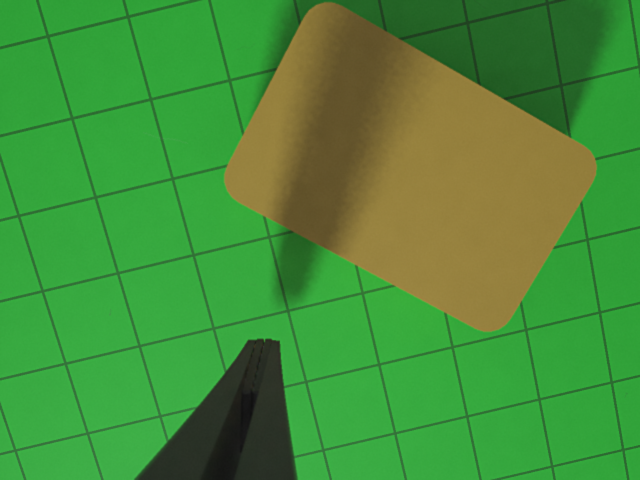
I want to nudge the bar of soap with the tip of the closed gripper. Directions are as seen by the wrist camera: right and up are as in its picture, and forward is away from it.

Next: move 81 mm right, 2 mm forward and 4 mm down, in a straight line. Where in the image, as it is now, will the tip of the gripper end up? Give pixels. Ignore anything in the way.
(551, 375)

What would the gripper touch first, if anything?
Nothing

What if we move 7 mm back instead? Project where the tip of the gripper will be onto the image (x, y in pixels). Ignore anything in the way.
(261, 368)

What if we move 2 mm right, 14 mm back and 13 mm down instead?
(265, 427)
